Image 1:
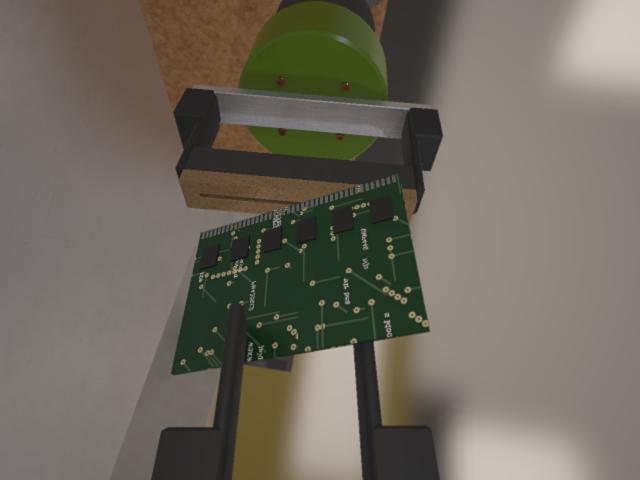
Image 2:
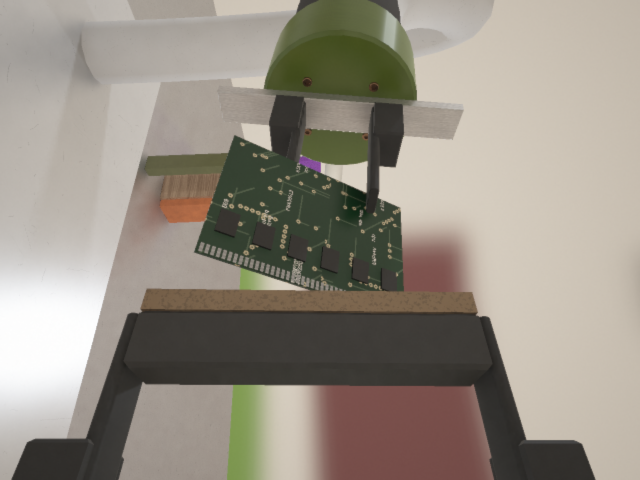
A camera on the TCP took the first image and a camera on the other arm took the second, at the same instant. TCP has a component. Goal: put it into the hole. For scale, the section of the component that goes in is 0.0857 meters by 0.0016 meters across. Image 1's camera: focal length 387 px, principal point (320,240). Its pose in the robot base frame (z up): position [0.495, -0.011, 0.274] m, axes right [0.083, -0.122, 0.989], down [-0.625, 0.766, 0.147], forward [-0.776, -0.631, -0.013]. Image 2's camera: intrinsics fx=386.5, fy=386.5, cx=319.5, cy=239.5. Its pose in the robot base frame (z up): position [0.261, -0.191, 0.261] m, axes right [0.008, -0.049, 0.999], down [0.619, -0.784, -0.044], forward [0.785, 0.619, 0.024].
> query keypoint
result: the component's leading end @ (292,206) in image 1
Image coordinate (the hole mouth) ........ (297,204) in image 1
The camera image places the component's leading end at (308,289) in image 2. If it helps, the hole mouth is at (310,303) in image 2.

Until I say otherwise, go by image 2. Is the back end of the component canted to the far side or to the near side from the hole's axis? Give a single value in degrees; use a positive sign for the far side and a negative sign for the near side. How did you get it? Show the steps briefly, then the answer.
Leading end at (308,289)
50 mm back along its center line: (321,190)
If it were straight, that would be at (310,193)
The difference has a component of 3.2 px to the near side
At about 1.6 px/mm, that's 3.2 / 1.6 = 2.0 mm
Its back end leans asin(2.0 / 50) = 2° that way, so its leading end points to the far side
Final answer: -2

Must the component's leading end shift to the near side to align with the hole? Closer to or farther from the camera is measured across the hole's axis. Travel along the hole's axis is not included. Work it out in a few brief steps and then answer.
Image 2: leading end at (308,289), hole at (310,303)
Image 1: leading end at (292,206), hole at (297,204)
Let g be the gap along the axis, d the offset away from image 2's camera, and s the offset to the right in image 2
s ≈ -0.7 mm
In image 2 it looks 5.3 mm out along the axis: 0.88 g - 0.48 d = 5.3
In image 1 it looks 1.1 mm out along the axis: 0.72 g - 0.69 d - 0.08 s = 1.1
Solving: g = 12.1 mm, d = 11.1 mm
Final answer: yes

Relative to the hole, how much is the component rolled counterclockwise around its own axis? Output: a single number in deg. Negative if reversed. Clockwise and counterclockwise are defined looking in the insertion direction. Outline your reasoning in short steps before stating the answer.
Across its leading end, its midline runs from (200,253) to (399,318)
Matched to the hole, that would run from (200,278) to (419,299)
So it's rolled about 26° counterclockwise
Final answer: +26

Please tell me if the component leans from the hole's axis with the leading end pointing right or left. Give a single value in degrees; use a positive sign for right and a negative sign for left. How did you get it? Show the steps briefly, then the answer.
Leading end at (308,289)
50 mm back along its center line: (321,190)
If it were straight, that would be at (310,193)
The difference has a component of 10.5 px right
At about 2.23 px/mm, that's 10.5 / 2.23 = 4.7 mm
Its back end leans asin(4.7 / 50) = 5° that way, so its leading end points left
Final answer: -5

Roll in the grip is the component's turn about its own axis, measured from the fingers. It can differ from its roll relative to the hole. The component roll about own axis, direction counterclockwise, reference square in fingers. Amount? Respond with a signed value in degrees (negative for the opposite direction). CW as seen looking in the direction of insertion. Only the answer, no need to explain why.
+26
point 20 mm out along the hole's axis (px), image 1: (291,239)
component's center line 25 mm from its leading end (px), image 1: (290,259)
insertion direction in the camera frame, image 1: [0.08, -0.77, 0.63]
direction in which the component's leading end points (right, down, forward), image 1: [-0.02, -0.80, 0.60]
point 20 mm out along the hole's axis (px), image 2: (311,254)
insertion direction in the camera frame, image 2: [0.00, 0.78, -0.62]
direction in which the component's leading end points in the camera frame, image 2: [-0.09, 0.80, -0.59]
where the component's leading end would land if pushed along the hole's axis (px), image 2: (308,319)
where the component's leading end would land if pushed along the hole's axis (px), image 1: (295,185)
